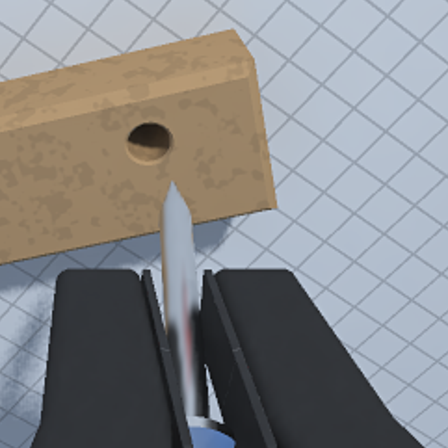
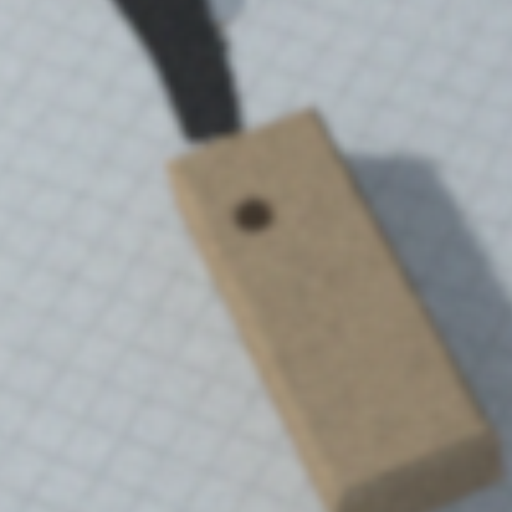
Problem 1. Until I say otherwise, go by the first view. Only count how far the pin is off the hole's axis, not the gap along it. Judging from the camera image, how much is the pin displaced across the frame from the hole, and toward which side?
1.7 mm toward the right

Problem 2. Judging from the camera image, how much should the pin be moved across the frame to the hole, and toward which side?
1.7 mm toward the left

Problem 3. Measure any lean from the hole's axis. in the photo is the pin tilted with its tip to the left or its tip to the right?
right

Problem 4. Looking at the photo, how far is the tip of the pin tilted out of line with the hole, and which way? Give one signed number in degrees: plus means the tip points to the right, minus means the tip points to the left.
9°

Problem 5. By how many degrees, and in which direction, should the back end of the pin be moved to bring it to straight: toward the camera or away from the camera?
8°, toward the camera

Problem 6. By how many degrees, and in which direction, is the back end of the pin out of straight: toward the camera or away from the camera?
8°, away from the camera

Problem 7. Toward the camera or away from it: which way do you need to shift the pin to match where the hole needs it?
Away

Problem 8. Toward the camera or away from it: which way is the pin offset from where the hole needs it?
Toward
